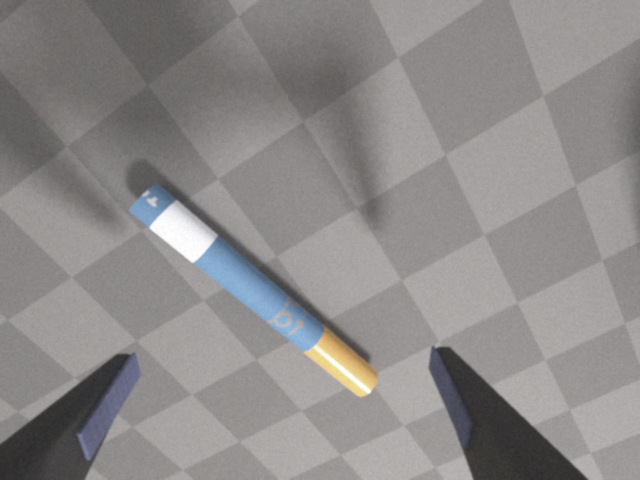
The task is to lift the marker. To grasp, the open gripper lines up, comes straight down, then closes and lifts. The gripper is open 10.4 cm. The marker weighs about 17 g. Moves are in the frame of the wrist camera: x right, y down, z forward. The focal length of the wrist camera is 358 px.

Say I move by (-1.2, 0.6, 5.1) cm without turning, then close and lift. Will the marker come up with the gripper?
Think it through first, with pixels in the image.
Open fingertips: (165, 339) and (374, 335)
Their height above the table: 0.6 cm
Way in: clear.
The fingers overlap it by 1.0 cm from their tips.
Width at the pads: 2.7 cm
Once gripped, the pads press on it head-on.
Weight: about 17 g
Center of mass: (268, 300), 3.0 cm horizontally from the middle of where it's gripped
The pads can hold that.
Answer: Yes
